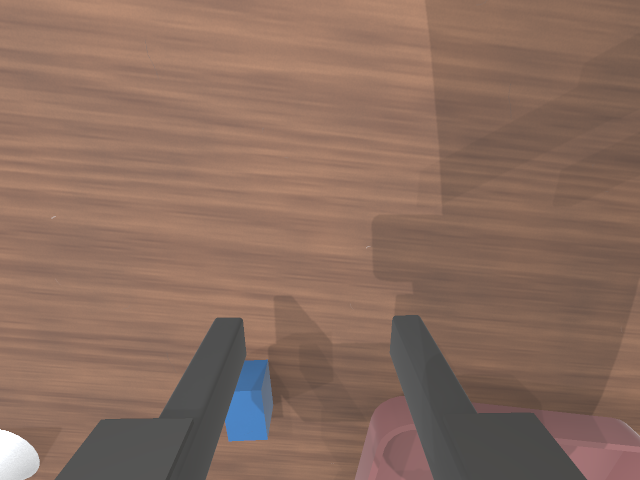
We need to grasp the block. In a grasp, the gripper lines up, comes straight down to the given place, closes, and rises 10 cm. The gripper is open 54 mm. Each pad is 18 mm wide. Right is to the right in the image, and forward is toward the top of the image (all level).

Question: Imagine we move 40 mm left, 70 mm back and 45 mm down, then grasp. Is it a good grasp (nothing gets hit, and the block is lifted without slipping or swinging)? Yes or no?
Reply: Yes
